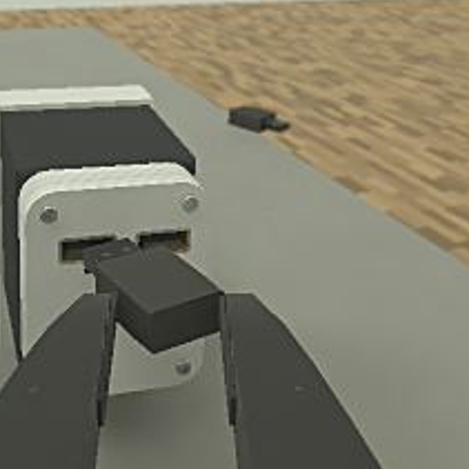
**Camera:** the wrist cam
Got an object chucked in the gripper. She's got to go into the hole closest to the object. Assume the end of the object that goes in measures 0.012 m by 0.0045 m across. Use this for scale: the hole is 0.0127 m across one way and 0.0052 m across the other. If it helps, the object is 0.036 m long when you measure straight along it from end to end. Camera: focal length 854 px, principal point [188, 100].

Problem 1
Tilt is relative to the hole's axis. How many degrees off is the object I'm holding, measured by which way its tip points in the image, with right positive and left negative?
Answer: -15°
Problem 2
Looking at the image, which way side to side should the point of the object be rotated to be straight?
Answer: Right
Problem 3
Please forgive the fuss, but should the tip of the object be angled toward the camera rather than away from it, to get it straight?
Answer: No
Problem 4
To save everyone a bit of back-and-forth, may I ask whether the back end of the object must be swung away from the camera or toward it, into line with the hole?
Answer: Toward
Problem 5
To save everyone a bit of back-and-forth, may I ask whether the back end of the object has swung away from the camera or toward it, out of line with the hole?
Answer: Away
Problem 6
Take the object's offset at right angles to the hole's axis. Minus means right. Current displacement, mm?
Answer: -3.7 mm
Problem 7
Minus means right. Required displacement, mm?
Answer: 3.7 mm
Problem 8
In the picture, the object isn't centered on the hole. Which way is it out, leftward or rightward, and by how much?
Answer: Rightward, 3.7 mm
